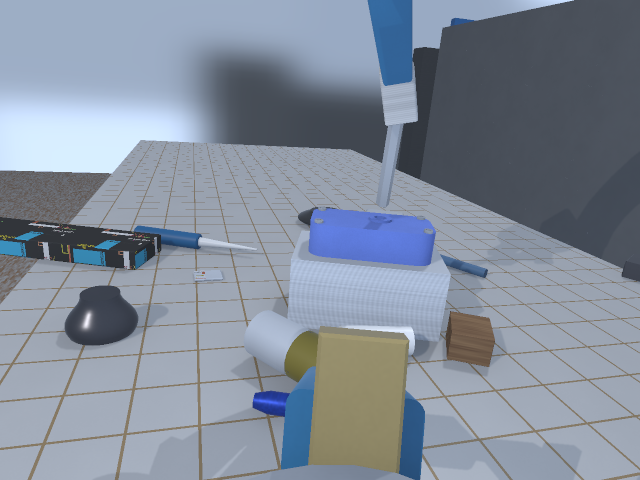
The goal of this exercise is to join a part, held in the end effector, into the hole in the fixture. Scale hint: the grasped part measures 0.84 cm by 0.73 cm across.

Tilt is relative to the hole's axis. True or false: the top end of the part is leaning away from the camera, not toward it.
False
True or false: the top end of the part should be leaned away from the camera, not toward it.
True
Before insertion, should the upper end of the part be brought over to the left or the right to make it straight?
left
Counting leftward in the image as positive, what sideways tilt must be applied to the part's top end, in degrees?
2°
